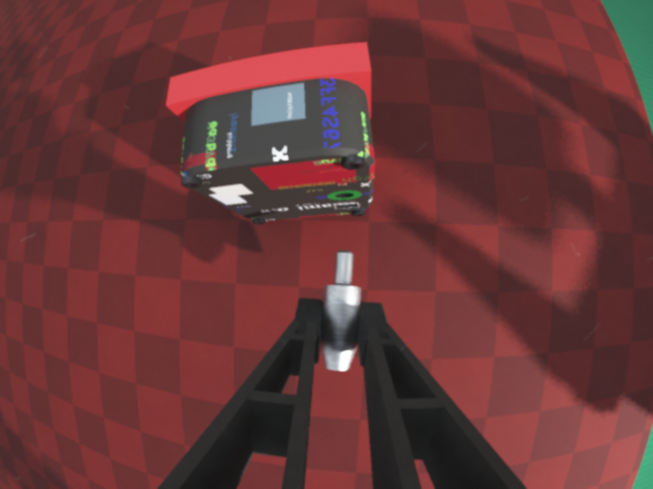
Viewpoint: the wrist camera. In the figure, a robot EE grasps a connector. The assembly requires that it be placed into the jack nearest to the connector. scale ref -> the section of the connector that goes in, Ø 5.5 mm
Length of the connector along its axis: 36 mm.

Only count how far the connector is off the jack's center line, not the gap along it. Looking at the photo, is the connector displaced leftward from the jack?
Yes

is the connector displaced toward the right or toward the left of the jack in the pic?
toward the left

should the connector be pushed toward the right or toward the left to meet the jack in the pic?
toward the right

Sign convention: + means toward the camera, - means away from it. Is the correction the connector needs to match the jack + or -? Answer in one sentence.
The correction is -.

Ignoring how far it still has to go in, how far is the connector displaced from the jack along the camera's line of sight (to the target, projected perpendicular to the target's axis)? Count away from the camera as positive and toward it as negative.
-3 mm

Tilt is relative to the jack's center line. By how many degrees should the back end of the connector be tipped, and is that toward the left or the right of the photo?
7°, toward the right.

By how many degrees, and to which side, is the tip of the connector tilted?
7° to the right

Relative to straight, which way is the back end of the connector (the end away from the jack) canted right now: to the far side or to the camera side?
Camera side

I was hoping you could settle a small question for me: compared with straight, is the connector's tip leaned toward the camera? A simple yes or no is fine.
No
